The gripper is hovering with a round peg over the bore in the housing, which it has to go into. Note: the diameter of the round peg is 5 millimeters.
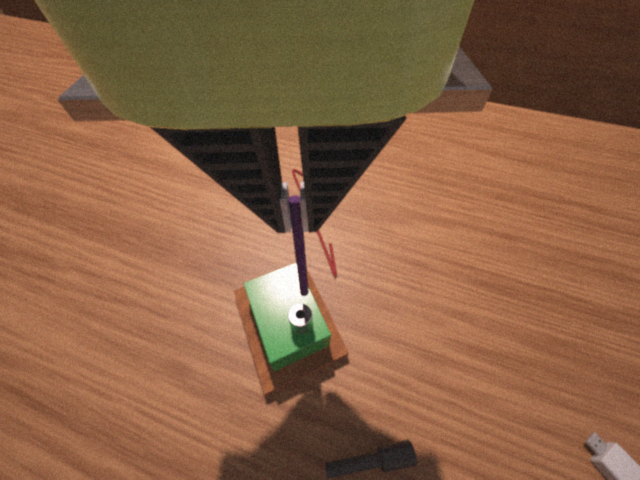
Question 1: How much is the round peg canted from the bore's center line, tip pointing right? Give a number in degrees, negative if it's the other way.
1
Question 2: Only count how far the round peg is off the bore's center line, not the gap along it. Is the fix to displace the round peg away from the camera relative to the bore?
No
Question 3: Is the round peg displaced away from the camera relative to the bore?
Yes
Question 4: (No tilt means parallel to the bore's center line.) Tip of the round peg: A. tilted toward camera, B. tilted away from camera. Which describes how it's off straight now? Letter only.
A
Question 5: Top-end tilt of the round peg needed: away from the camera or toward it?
The top end needs tilting 9° toward the camera.
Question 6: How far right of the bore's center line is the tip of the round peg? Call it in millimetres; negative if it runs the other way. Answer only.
3.1
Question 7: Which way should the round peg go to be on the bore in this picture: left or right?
left
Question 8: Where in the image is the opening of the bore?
[300, 314]
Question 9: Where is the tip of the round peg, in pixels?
[304, 292]
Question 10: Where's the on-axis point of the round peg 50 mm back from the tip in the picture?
[297, 222]
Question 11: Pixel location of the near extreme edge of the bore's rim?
[300, 319]
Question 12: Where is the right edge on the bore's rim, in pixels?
[305, 313]
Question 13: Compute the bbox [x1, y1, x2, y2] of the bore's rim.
[295, 309, 305, 319]
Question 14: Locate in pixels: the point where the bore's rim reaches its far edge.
[299, 309]
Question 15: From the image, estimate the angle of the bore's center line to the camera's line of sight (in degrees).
21°
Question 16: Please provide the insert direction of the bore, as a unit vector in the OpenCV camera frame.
[-0.02, 0.59, 0.81]
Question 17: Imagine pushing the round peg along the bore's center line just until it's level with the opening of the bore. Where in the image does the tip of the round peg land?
[304, 296]
